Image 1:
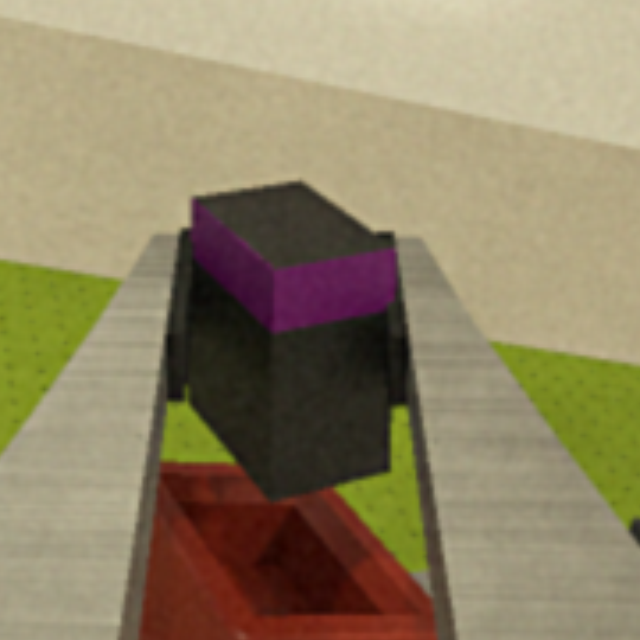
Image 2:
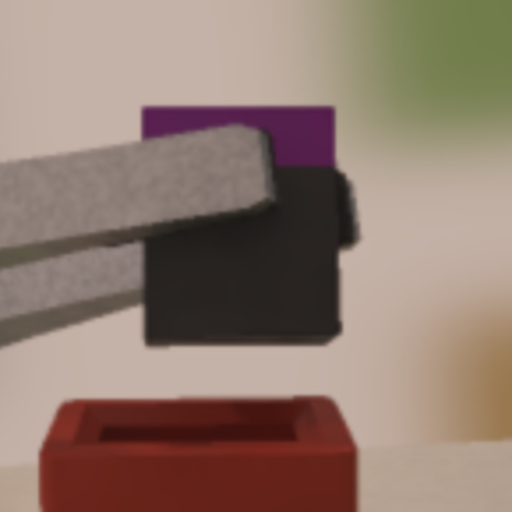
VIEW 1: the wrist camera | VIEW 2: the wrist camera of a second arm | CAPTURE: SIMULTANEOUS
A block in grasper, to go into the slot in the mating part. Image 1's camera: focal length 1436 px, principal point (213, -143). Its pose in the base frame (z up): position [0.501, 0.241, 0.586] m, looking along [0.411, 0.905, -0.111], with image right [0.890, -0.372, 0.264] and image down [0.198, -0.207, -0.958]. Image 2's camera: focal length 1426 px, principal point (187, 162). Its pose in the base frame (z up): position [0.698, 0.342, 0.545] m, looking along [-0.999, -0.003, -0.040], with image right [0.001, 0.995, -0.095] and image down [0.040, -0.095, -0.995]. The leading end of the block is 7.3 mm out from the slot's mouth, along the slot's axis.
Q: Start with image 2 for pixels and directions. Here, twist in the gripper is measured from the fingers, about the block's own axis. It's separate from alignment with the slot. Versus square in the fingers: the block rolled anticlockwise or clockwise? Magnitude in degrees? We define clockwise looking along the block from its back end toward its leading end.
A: 26.9° anticlockwise
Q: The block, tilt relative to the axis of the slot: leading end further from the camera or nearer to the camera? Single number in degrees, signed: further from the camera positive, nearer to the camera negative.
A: -14.3
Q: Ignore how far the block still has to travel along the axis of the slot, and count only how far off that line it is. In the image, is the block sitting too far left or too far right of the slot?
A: Right
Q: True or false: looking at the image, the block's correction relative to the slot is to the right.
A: False
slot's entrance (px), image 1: (282, 539)
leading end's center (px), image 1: (285, 438)
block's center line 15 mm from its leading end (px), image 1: (287, 279)
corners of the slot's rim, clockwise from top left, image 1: (180, 483), (298, 486), (394, 601), (263, 602)
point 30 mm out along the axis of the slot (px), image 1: (365, 209)
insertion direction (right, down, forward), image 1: [-0.24, 0.97, 0.04]
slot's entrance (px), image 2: (197, 421)
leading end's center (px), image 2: (239, 341)
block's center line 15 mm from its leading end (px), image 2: (236, 178)
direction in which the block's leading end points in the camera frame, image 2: [0.01, 0.98, -0.20]
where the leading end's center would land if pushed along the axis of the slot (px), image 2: (240, 421)
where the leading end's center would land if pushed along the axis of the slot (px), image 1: (266, 515)
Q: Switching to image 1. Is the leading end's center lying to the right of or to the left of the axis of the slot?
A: left
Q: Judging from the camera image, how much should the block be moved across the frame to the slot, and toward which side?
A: 1.9 mm toward the right
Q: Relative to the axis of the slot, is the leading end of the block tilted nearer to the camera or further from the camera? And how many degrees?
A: 7.7° further
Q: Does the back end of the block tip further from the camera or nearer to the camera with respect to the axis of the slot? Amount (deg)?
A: 7.7° nearer
